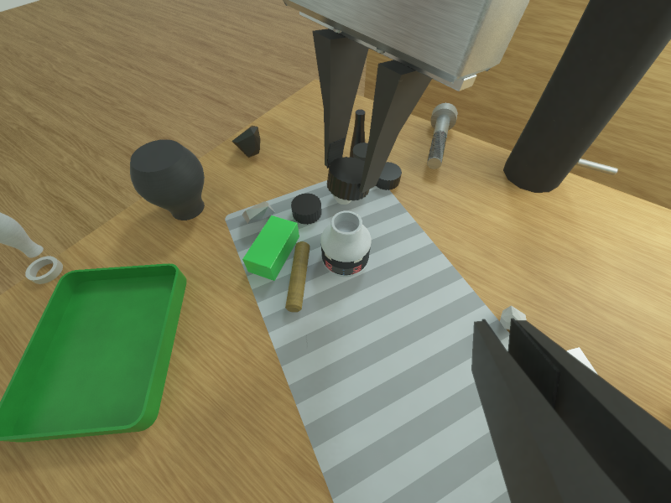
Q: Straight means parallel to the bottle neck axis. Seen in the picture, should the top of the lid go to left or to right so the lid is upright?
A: left
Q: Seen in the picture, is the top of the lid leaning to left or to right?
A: right
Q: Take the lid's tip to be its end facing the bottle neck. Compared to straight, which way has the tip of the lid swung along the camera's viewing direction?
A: Toward the camera
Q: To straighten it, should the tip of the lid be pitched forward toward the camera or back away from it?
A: The tip should be pitched back away from the camera.
